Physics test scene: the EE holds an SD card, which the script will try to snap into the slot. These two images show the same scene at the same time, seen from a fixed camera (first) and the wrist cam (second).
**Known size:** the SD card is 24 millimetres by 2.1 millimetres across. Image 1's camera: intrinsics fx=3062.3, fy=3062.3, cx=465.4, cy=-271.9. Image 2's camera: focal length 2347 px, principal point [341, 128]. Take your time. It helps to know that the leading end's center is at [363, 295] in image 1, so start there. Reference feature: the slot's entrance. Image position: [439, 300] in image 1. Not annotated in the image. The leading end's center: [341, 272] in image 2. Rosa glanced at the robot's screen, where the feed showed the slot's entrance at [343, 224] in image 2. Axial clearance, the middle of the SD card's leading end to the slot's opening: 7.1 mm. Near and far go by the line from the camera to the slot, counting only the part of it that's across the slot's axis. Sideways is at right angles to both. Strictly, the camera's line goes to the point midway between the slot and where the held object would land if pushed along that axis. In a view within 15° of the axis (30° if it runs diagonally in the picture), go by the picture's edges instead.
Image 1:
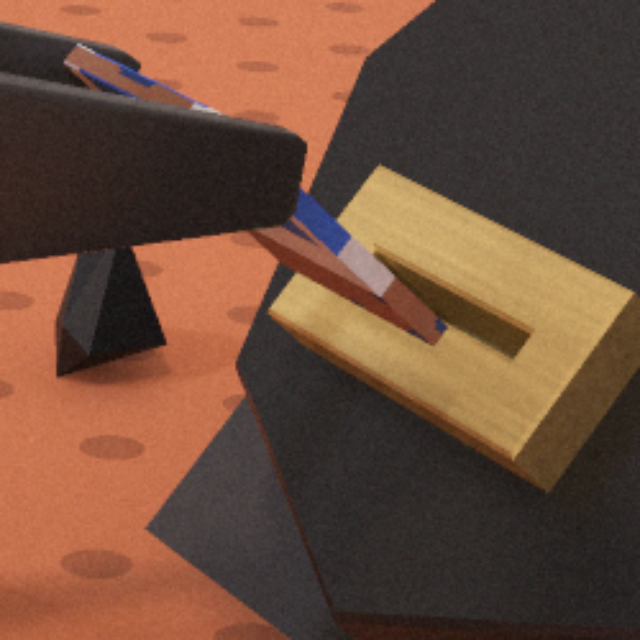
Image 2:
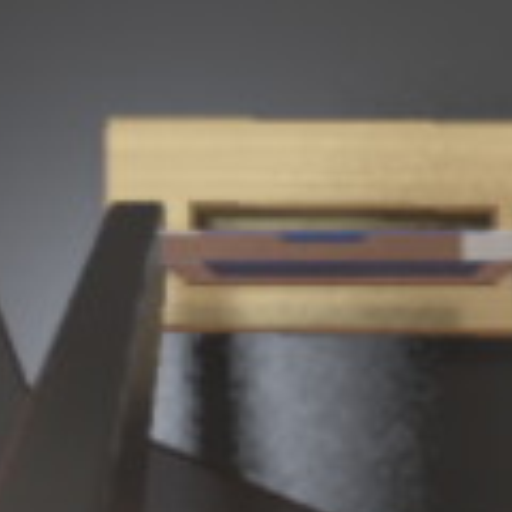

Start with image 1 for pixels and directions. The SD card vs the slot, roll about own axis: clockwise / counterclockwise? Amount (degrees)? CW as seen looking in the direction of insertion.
Counterclockwise, 0.7 deg
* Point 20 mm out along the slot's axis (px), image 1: [307, 175]
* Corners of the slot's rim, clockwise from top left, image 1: [372, 247], [529, 332], [510, 357], [355, 271]
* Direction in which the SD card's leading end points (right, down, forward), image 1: [0.56, 0.64, 0.53]
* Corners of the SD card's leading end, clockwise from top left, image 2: [189, 259], [493, 259], [493, 285], [188, 285]
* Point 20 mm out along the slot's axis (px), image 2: [343, 205]
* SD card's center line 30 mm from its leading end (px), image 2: [341, 248]
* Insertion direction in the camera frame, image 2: [0.00, 0.11, 0.99]
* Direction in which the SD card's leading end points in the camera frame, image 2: [0.00, 0.11, 0.99]
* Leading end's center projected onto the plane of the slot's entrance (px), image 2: [341, 277]
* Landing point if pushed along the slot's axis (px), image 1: [409, 338]

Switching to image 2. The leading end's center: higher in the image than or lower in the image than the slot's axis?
Lower

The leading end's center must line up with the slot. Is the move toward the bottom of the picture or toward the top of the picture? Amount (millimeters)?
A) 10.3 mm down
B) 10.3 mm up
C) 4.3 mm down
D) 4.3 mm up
D
